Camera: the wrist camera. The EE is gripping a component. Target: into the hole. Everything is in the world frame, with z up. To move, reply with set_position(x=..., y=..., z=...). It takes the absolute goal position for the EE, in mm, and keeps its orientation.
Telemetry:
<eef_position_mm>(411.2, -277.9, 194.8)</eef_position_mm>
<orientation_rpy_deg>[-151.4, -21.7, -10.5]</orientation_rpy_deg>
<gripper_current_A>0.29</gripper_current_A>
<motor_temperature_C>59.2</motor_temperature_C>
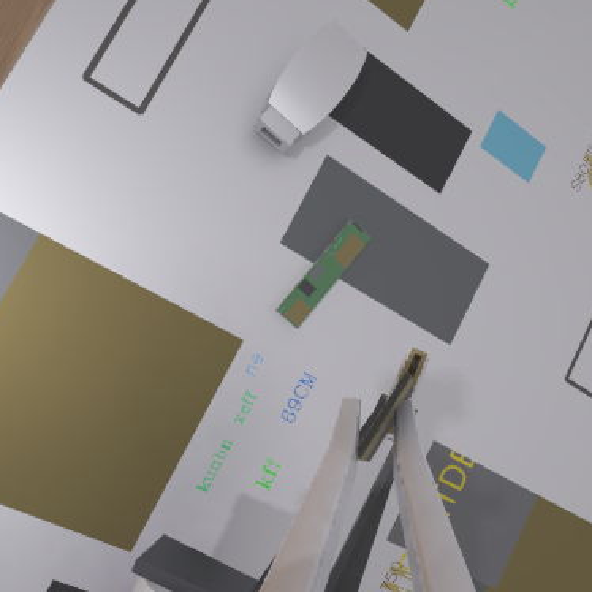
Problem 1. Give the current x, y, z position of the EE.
(411.2, -277.9, 194.8)
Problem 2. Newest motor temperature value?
59.2 C
